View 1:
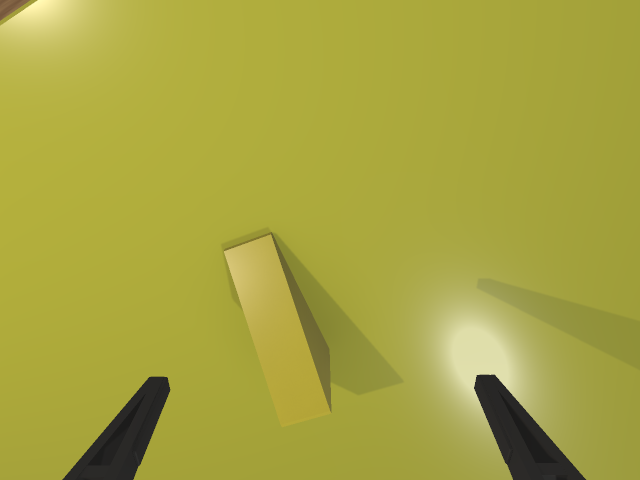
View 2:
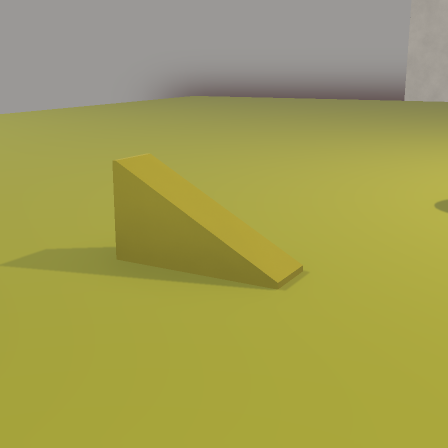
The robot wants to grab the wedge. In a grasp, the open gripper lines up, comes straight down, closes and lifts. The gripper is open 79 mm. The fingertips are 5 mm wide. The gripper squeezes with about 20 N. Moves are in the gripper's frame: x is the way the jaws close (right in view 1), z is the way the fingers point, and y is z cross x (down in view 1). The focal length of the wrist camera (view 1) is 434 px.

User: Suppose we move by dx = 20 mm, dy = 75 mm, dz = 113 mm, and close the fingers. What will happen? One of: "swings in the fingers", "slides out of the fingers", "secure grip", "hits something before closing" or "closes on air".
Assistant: hits something before closing
